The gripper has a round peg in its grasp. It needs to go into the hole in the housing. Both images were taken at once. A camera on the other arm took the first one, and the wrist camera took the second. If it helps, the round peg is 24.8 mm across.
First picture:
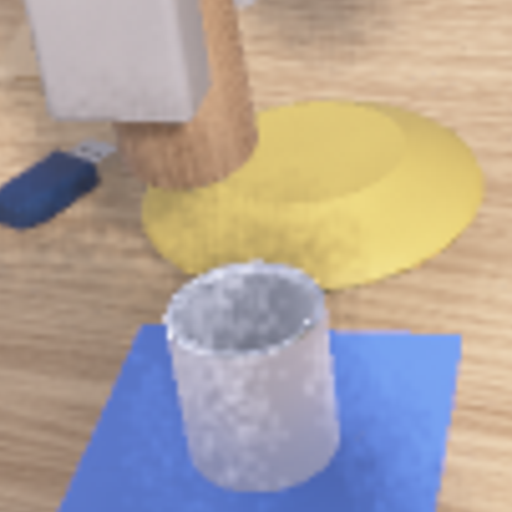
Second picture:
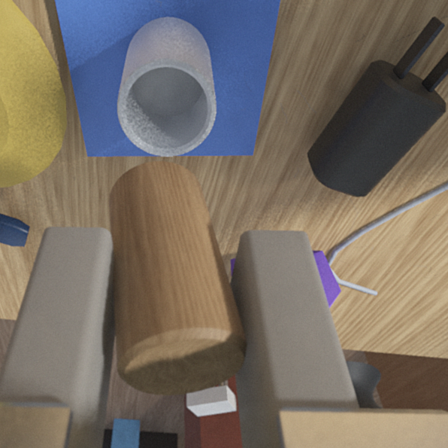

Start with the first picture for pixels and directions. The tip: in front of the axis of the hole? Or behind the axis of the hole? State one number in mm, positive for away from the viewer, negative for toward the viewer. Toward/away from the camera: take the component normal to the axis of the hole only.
+4.2
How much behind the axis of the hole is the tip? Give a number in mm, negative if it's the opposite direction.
+4.2
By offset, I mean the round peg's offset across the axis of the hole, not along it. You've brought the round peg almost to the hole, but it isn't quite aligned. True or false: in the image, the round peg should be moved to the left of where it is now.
False
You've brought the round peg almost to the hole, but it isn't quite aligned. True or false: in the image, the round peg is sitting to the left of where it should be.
True
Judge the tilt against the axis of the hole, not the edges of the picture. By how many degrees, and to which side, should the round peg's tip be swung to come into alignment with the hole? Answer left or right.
3 degrees, left
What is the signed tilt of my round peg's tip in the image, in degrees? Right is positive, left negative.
3°
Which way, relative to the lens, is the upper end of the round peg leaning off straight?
Toward the lens
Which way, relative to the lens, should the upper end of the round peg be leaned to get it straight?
Away from the lens
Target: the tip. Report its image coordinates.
[191, 149]
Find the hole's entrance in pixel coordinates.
[244, 307]
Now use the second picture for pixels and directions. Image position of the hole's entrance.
[166, 113]
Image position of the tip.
[155, 199]
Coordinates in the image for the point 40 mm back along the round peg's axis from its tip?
[177, 326]
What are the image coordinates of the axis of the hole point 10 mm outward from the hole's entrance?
[166, 130]
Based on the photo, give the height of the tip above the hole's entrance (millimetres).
33.2 mm
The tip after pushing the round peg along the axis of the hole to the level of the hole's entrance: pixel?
[159, 132]
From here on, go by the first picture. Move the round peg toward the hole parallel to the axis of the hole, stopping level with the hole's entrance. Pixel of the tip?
[214, 298]
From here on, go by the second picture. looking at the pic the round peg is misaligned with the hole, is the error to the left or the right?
to the left
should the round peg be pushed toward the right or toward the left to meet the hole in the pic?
toward the right
